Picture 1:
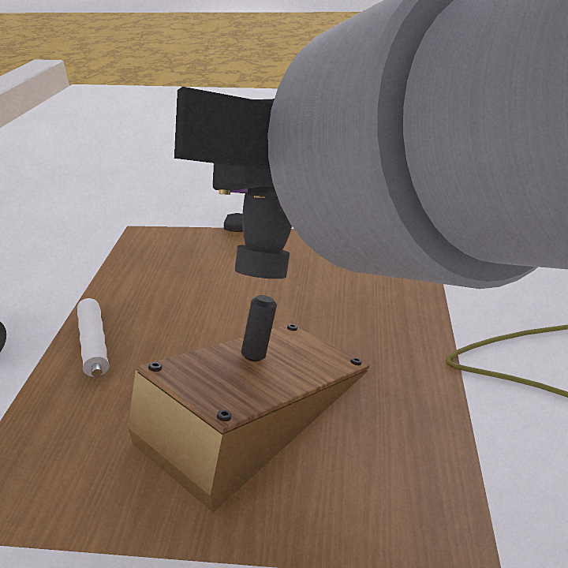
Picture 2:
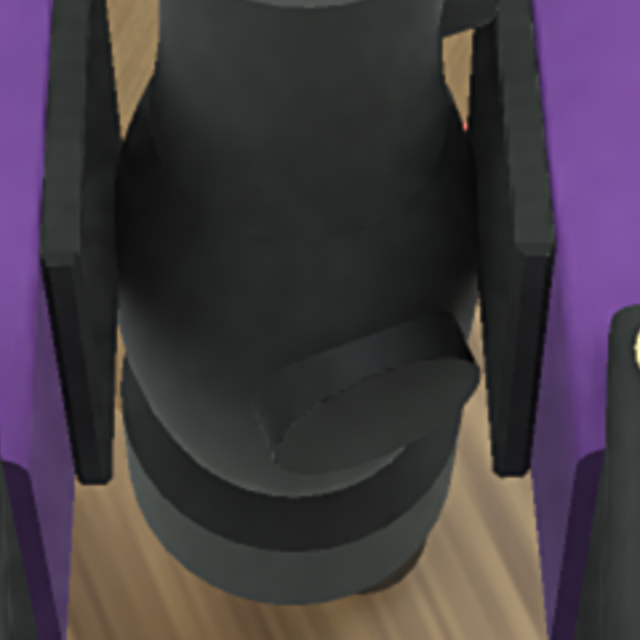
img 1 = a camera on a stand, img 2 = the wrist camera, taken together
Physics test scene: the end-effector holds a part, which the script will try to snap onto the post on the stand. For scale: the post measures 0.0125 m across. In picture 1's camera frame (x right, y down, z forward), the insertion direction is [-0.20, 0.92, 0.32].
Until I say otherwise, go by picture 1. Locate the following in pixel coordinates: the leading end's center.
(260, 273)

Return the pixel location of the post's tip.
(264, 298)

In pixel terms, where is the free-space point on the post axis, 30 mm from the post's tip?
(277, 239)

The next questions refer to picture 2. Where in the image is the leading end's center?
(290, 446)

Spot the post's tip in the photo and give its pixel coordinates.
(368, 453)

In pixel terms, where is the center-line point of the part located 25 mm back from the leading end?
(293, 301)

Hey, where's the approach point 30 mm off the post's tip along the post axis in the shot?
(381, 359)

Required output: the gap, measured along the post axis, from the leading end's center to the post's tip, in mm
13.5

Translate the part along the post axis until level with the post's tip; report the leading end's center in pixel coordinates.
(290, 483)

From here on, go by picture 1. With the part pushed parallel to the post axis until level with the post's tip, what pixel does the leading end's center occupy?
(255, 300)

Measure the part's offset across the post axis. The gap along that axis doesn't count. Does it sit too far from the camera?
No.

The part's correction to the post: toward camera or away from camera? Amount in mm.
Away from camera, 5.0 mm.

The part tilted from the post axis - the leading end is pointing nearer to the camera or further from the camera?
Nearer

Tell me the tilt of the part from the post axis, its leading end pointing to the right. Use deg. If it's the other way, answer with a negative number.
4

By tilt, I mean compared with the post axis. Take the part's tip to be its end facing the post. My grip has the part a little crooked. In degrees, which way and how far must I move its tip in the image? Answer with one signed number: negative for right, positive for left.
4°

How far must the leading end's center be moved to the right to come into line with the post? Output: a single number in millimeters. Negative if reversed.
4.4

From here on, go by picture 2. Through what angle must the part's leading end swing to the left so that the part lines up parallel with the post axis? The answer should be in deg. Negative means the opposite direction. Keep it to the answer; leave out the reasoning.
-1

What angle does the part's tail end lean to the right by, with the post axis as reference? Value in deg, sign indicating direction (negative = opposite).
1
